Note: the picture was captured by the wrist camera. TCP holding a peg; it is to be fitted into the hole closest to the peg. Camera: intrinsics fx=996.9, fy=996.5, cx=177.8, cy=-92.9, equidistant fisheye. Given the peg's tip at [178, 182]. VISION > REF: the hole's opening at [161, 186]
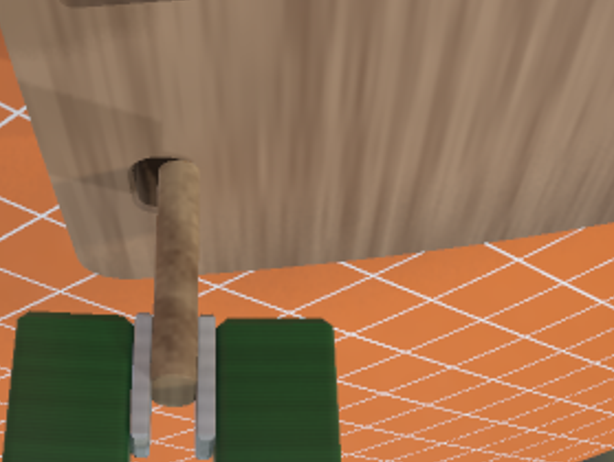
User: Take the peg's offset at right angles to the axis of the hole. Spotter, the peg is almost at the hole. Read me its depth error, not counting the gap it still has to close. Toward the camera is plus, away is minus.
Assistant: +1.2 mm

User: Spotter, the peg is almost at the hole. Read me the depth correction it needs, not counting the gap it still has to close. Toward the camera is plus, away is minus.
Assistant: -1.2 mm

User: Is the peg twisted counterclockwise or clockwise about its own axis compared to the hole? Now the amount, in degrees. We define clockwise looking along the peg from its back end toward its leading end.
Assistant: 5° clockwise

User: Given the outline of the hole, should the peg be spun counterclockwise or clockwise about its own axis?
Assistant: counterclockwise

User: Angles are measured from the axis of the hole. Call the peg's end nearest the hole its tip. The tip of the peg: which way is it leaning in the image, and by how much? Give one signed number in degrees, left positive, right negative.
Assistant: -4°

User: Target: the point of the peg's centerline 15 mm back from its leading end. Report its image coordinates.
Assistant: [176, 294]

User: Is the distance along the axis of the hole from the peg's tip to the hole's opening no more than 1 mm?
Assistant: yes

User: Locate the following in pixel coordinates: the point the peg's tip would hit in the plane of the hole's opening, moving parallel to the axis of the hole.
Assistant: [178, 180]
